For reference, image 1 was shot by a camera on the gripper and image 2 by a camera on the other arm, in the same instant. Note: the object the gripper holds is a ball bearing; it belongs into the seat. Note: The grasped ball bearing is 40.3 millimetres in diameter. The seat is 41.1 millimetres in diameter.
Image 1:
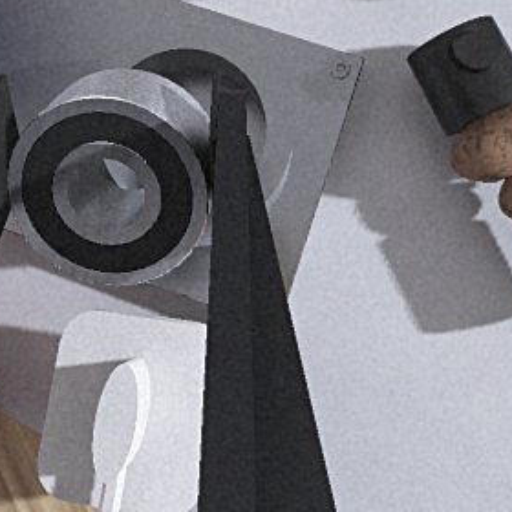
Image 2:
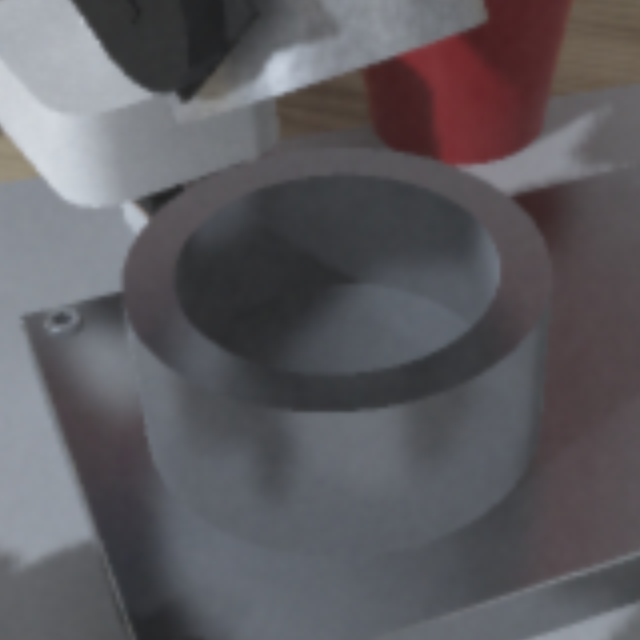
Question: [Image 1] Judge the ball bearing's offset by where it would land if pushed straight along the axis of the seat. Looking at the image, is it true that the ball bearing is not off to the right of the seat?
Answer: Yes
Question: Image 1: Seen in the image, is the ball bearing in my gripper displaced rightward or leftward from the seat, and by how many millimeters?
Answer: Leftward, 8.9 mm
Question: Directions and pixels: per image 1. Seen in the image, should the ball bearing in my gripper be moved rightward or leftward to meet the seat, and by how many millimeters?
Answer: Rightward, 8.9 mm
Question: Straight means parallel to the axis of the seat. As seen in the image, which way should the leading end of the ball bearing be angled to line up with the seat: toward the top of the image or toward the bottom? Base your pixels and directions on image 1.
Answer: bottom
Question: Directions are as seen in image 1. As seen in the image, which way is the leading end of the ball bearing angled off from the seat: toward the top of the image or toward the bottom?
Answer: top
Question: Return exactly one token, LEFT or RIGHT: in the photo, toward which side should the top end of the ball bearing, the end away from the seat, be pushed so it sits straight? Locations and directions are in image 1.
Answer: RIGHT
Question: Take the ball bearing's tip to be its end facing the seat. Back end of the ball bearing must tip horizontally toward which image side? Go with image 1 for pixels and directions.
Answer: Right
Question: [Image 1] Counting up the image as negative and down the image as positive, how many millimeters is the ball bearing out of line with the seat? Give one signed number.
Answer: +10.3 mm
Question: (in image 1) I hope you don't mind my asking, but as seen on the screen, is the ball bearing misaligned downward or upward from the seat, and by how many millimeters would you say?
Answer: Downward, 10.3 mm
